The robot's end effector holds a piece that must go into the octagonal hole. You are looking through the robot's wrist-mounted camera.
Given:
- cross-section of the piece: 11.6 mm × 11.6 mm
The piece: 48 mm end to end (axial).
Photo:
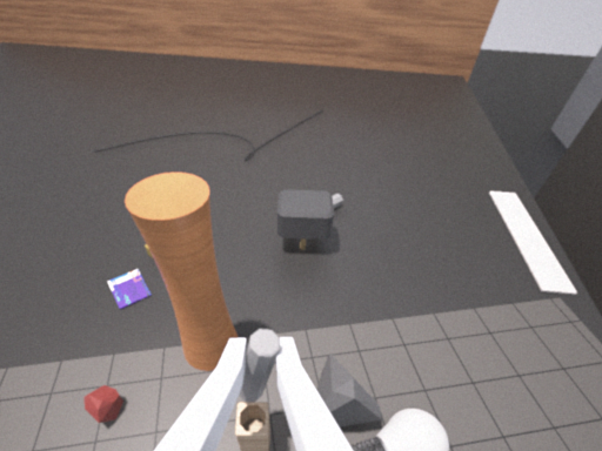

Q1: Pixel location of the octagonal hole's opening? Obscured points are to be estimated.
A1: (252, 417)
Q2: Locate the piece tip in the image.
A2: (250, 390)
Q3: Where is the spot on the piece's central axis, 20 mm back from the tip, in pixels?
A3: (255, 373)
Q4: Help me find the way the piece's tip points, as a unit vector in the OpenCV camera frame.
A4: [-0.20, 0.65, 0.73]
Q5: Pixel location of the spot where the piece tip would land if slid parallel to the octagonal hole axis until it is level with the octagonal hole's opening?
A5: (251, 396)
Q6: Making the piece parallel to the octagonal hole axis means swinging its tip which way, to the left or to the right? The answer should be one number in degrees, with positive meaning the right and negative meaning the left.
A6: 10
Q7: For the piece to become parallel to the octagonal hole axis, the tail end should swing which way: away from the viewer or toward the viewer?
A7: away
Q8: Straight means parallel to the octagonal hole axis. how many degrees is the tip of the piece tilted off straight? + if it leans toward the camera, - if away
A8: -3°
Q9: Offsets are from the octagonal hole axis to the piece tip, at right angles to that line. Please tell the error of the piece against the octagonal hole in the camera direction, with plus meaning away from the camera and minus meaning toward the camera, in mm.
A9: +11 mm
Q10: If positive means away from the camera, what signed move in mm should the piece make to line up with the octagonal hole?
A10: -11 mm
